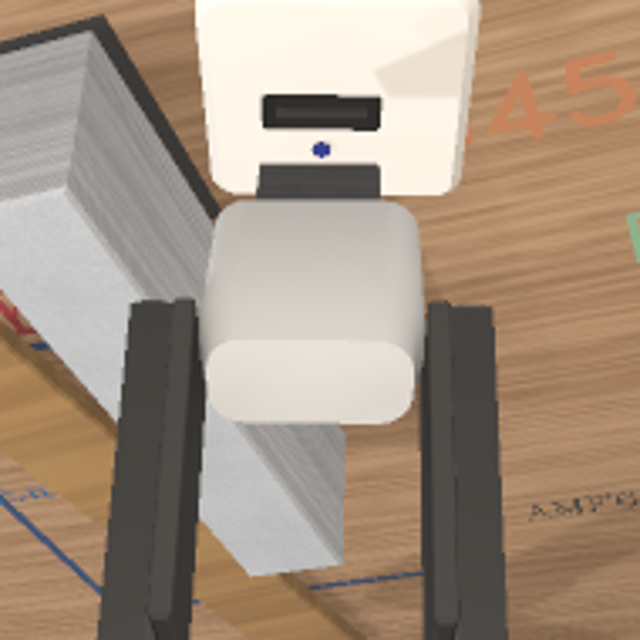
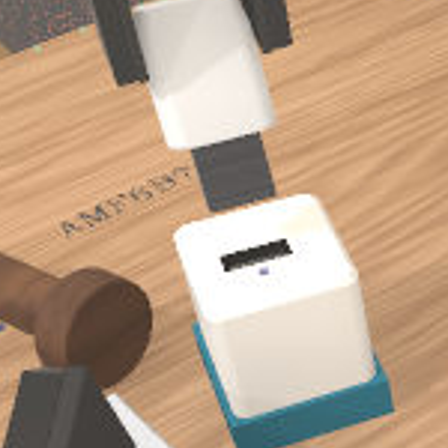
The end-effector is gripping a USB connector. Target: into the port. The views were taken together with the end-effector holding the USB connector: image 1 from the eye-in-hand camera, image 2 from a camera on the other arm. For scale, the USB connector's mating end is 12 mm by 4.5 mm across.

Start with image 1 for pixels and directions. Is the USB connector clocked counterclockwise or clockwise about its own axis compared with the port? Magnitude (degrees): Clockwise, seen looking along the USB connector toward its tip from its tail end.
0 deg
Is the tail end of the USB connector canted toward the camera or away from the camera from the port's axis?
Toward
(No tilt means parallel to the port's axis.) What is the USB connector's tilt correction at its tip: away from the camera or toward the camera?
The tip needs 21° toward the camera.
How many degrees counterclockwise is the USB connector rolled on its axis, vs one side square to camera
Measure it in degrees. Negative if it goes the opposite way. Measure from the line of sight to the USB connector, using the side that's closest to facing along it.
2
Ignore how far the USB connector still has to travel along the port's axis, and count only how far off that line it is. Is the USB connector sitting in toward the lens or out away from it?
in
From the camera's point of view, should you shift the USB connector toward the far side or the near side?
The far side
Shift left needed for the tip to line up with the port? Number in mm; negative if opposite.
0.0
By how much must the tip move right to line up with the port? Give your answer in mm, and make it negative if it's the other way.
0.0
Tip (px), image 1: (319,182)
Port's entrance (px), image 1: (321,112)
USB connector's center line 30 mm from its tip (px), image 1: (311,348)
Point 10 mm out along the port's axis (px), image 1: (319,184)
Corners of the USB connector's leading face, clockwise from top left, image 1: (259,161), (380,162), (378,203), (260,202)
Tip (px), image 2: (242,202)
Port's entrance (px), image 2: (255,255)
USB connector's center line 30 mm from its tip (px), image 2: (192,29)
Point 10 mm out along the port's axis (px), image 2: (244,210)
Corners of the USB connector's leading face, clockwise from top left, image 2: (207,208), (273,191), (277,196), (210,213)
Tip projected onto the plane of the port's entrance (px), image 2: (254,251)
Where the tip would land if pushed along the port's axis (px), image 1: (321,104)
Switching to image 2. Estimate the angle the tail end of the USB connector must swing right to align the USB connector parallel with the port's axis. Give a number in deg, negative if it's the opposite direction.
2
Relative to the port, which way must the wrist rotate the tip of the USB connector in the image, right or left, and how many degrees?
Left, 2 degrees
